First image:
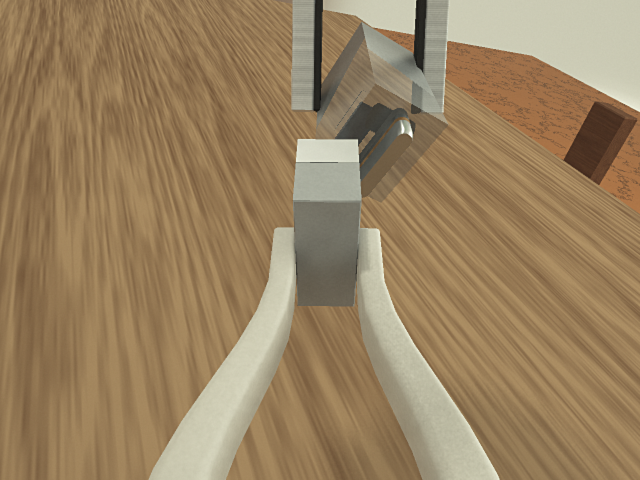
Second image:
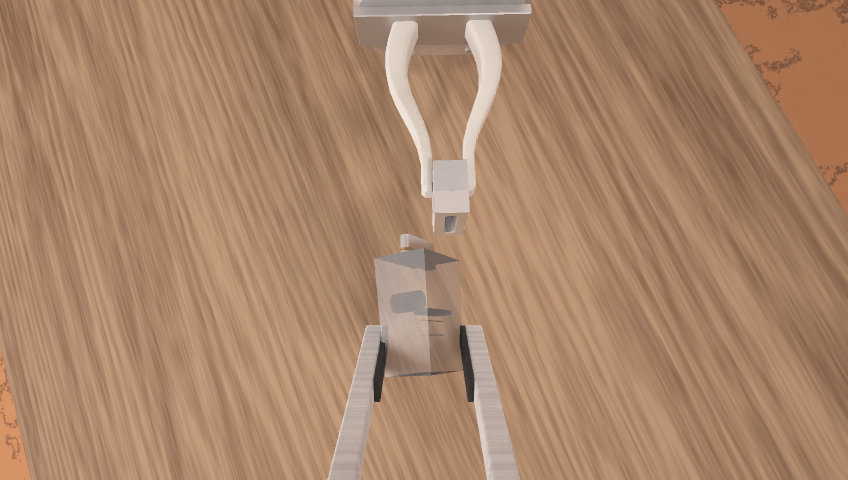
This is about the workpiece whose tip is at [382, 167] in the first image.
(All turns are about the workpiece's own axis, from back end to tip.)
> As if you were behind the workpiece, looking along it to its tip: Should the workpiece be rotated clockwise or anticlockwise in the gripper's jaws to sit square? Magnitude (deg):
31° clockwise
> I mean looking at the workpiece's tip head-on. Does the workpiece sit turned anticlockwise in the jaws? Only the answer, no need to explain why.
No
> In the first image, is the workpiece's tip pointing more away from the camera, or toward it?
Toward
